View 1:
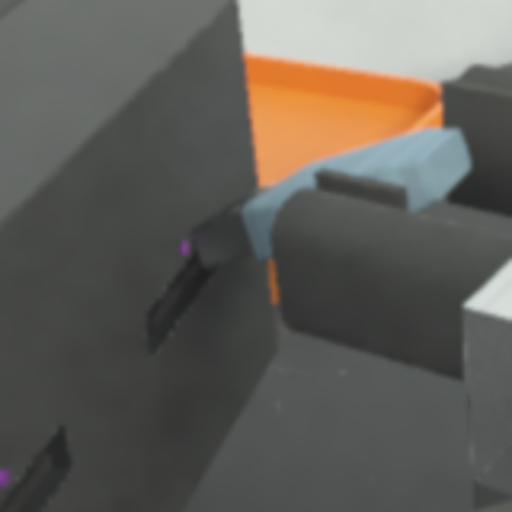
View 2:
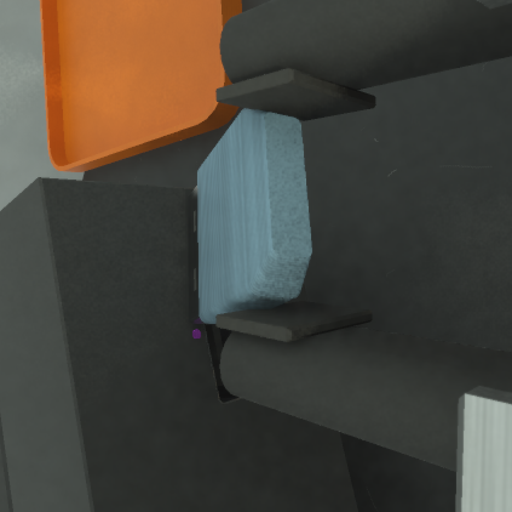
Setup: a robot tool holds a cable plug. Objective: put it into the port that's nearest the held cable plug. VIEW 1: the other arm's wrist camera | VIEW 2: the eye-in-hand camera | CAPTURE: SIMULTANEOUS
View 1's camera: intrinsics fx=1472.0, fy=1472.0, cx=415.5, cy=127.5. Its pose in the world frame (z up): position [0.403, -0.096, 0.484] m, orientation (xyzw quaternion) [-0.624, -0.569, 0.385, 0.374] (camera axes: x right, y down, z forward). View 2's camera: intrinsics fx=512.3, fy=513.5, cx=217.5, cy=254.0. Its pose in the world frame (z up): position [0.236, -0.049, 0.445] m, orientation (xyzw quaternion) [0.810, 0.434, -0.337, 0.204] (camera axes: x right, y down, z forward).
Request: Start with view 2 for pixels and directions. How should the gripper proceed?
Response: Swing the cable plug's rear end 7.1° toward the bottom of the picture and 18.3° away from the viewer, pivoting on its leading end. Roll it 14.1° anticlockwise, as seen from its rear end. Move the cable plug 16 mm toward the bottom of the picture. Then slide it straight in.

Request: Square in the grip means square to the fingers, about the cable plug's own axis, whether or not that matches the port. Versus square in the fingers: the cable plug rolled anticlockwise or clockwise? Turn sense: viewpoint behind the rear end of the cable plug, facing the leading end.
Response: clockwise
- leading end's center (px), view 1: (232, 226)
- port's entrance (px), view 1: (187, 284)
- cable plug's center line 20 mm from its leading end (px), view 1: (344, 193)
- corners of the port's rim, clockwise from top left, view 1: (220, 217), (225, 256), (150, 359), (144, 316)
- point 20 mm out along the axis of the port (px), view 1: (312, 296)
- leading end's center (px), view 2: (202, 257)
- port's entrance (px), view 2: (218, 329)
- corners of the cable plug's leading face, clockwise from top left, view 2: (187, 194), (215, 198), (218, 325), (188, 323)
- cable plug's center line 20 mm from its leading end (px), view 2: (240, 224)
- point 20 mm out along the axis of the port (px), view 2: (289, 313)
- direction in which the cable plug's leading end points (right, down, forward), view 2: [-0.37, 0.31, 0.88]
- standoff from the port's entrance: 1 mm
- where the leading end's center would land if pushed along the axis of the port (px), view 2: (198, 259)
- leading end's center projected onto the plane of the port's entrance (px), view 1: (223, 225)

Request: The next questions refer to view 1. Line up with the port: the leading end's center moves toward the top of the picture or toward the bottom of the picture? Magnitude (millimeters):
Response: 10 mm down

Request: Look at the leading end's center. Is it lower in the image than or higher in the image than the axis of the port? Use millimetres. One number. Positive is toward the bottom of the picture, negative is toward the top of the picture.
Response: -10
